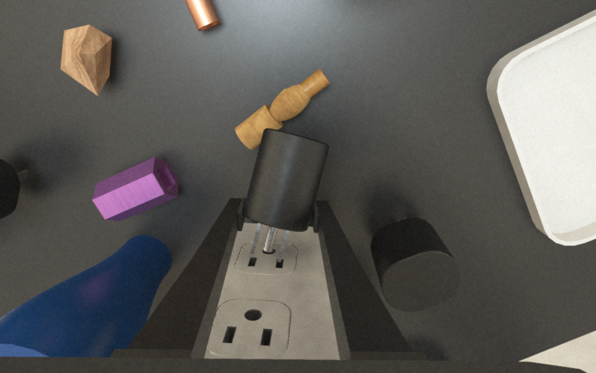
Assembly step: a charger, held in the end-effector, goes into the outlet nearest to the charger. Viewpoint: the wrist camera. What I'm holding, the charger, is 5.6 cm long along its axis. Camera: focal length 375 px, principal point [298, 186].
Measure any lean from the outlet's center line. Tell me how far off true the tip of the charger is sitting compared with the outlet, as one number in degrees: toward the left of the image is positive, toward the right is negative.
13.5°
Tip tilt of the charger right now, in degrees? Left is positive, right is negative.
+13.5°
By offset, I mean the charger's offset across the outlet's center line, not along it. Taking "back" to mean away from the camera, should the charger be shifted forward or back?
back
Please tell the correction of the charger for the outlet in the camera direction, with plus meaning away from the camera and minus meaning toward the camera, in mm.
+2 mm
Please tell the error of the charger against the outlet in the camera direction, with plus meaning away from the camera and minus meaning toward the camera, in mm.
-2 mm
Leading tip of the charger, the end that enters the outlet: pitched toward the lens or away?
Toward the lens
